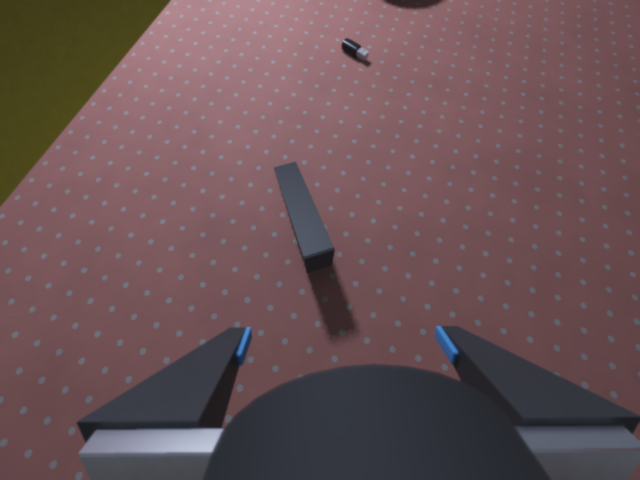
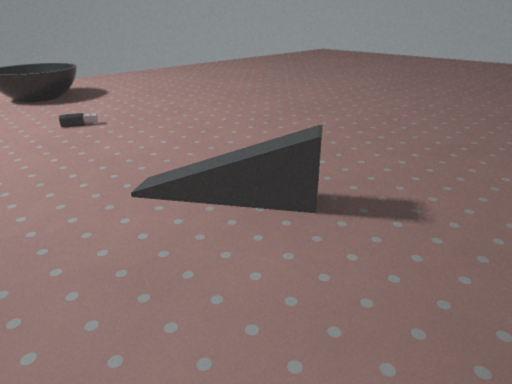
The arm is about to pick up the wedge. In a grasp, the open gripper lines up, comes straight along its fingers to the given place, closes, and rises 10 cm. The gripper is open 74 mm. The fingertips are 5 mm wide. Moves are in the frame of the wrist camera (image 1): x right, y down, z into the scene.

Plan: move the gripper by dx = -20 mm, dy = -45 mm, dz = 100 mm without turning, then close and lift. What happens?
It's held firmly, and lifts cleanly.
